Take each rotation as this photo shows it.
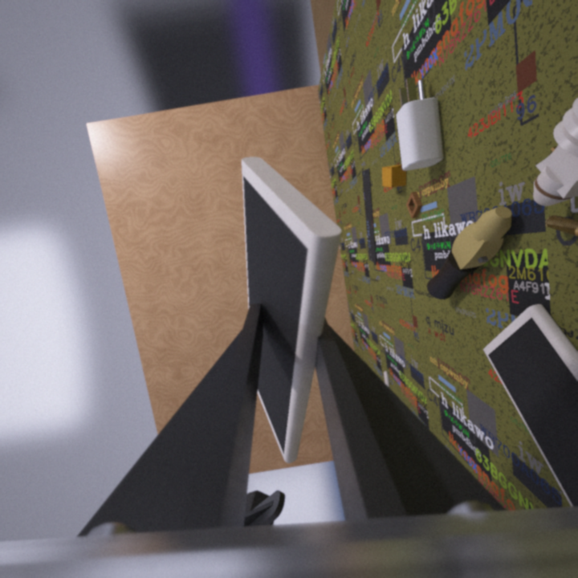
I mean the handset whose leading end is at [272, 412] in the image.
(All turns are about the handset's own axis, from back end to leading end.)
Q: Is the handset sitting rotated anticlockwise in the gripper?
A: Yes
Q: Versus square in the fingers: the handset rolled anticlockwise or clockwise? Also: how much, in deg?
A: Anticlockwise, 22°
